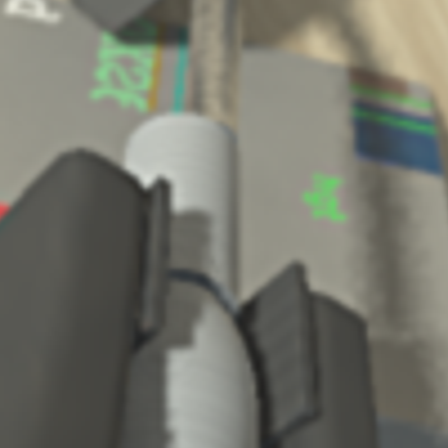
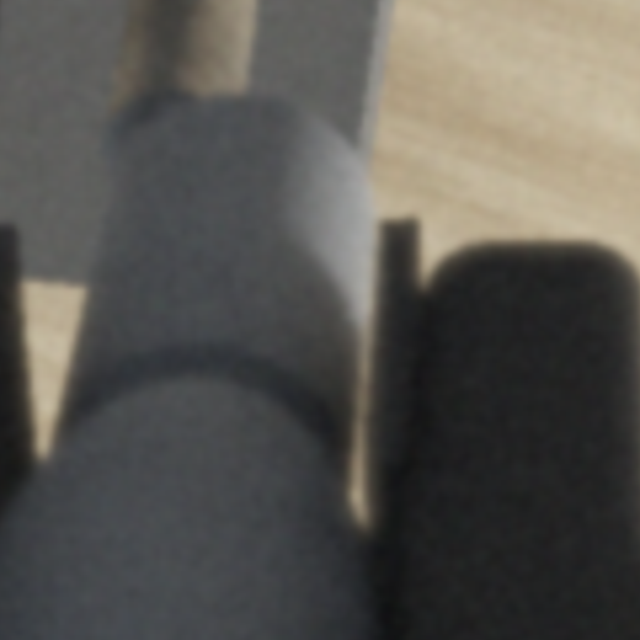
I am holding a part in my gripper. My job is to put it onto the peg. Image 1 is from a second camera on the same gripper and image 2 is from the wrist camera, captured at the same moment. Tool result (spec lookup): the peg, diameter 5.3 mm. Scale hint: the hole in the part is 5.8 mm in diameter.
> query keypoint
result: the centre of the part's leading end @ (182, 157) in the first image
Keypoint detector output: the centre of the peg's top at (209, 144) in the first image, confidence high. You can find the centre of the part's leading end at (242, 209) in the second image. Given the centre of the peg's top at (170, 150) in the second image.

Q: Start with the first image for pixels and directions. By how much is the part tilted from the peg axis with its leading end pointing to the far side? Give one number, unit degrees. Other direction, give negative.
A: -1
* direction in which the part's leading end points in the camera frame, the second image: [-0.05, -0.47, 0.88]
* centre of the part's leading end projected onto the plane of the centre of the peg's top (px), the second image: (247, 154)
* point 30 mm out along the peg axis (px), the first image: (193, 391)
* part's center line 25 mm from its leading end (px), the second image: (185, 570)
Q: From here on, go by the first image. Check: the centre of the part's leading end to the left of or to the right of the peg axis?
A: left
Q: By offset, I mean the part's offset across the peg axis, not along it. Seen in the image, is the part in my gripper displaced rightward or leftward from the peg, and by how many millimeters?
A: Leftward, 2.3 mm
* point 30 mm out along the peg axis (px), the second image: (108, 569)
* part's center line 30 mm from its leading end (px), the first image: (168, 426)
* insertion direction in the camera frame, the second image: [-0.07, -0.47, 0.88]
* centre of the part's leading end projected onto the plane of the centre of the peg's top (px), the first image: (185, 125)
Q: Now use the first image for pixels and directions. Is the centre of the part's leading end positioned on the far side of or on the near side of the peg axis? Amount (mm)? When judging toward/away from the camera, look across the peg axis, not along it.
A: near side, 2.0 mm
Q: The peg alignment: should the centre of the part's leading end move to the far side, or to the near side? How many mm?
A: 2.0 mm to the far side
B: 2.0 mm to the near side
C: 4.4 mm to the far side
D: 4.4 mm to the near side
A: A
